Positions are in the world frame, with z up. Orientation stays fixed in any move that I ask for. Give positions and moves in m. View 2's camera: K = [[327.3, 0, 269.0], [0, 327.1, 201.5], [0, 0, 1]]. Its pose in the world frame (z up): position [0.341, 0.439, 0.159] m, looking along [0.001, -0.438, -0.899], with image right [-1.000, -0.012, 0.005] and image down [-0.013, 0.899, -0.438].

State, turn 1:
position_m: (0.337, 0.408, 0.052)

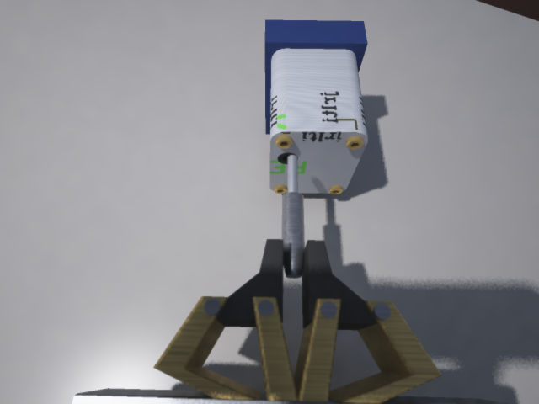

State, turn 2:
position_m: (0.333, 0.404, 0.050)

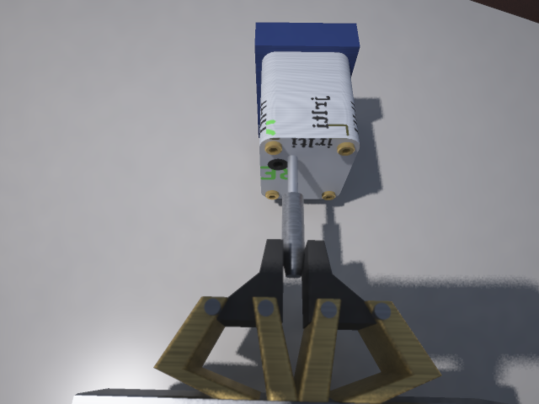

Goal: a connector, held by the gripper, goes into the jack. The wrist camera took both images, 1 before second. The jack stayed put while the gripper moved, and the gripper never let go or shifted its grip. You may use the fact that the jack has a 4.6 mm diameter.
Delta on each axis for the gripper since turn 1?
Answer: (-0.004, -0.004, -0.002)
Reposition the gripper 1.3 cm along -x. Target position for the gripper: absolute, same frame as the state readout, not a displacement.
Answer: (0.320, 0.404, 0.050)
